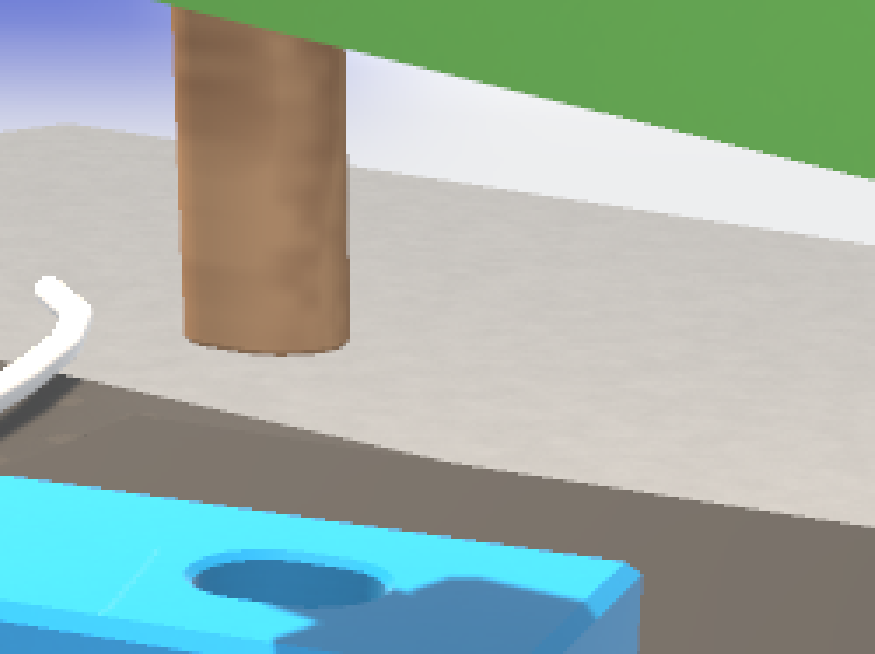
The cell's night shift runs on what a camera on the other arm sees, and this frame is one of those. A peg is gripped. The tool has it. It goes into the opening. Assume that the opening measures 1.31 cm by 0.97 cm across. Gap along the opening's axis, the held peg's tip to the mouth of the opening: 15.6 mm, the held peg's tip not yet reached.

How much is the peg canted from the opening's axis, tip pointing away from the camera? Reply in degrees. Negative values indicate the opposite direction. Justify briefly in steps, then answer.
If it were straight, the peg would be seen about 77° from end-on
It's seen about 80° from end-on
Its rear end leans 80 - 77 = 3° away from the camera, so its tip points toward the camera
So: -3
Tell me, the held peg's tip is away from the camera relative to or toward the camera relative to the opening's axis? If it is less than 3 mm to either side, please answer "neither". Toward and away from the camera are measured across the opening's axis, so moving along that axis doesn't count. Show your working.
Tip at (267, 342), opening at (290, 577)
Gap along the axis ≈ 15.6 mm
Pushed straight in, it lands at (267, 574)
Its miss has a component of 2.5 px away from the camera
Scale that way ≈ 4.77 px/mm
Offset = 2.5 / 4.77 = 0.5 mm
So: neither
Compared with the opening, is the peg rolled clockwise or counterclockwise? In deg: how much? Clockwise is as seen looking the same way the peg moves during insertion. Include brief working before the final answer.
Across its tip, its midline runs from (204, 332) to (332, 352)
Matched to the opening, that would run from (187, 336) to (349, 347)
So it's rolled about 19° clockwise
So: Clockwise, 19 deg
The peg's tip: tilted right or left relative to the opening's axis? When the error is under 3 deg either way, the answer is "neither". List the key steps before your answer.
Tip at (267, 342)
10 mm back along its center line: (262, 182)
If it were straight, that would be at (266, 183)
The difference has a component of 4.4 px left
At about 16.15 px/mm, that's 4.4 / 16.15 = 0.3 mm
Its rear end leans asin(0.3 / 10) = 2° that way, so its tip points right
So: neither
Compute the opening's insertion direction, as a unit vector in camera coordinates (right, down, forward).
[-0.03, 0.93, 0.37]
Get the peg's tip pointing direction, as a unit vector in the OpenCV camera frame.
[0.00, 0.94, 0.33]
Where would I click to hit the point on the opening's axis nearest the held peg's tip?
(290, 344)
